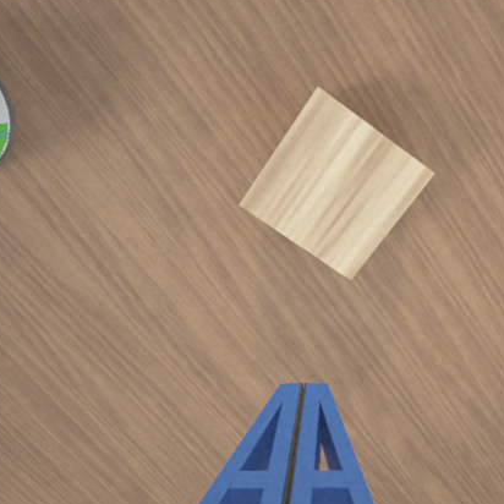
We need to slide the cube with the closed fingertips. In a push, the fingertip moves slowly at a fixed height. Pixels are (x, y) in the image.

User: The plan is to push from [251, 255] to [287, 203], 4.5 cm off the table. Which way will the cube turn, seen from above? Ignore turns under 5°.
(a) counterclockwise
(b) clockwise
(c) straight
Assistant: b
